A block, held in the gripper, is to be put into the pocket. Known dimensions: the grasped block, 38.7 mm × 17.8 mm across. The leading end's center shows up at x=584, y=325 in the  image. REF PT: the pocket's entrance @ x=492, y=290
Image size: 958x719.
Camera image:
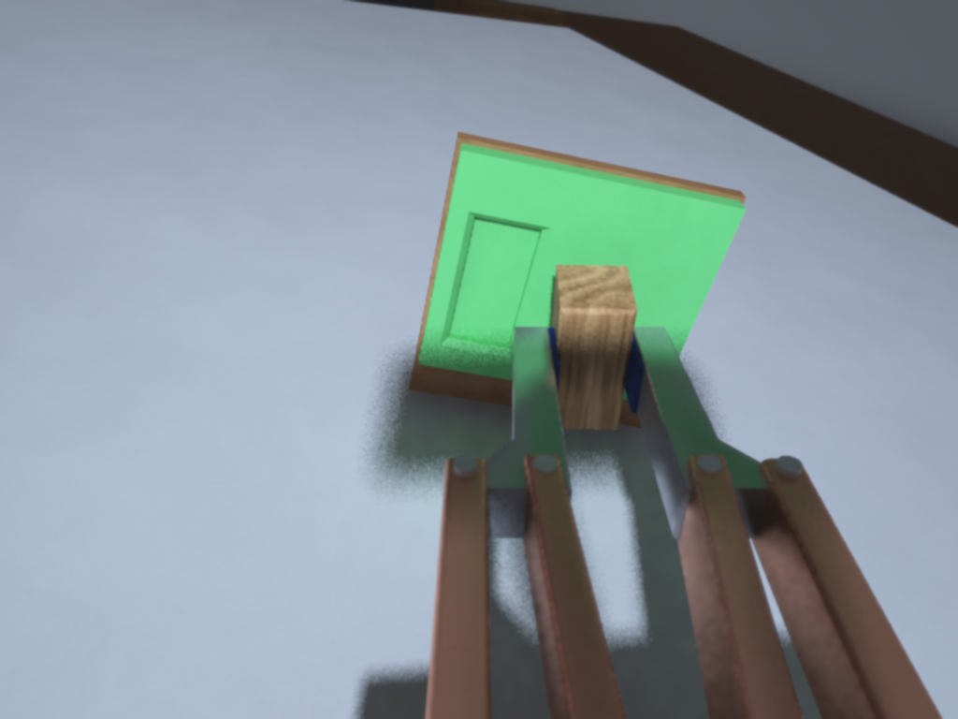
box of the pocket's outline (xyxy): [447, 219, 542, 352]
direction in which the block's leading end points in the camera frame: [0.04, -0.63, 0.78]
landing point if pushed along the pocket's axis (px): x=579, y=302
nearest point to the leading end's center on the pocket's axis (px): x=493, y=312
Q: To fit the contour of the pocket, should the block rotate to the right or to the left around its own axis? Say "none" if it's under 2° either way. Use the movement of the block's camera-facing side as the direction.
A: right
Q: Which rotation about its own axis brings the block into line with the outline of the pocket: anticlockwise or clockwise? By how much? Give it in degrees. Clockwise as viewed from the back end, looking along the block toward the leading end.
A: 12° clockwise
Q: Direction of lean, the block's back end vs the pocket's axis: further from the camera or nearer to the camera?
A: further
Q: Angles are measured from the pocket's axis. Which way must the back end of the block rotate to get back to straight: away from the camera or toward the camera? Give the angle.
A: Toward the camera, 3°
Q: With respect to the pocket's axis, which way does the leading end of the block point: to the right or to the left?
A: right
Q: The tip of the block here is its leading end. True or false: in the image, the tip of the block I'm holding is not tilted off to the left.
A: True
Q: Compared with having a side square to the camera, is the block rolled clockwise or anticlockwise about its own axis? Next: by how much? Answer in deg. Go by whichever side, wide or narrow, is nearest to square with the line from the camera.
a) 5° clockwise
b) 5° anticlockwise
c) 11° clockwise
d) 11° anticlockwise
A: c
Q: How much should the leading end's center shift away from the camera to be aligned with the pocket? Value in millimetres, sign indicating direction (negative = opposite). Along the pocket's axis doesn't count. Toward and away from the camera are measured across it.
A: -8
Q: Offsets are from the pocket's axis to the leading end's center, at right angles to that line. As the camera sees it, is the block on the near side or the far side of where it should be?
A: the far side
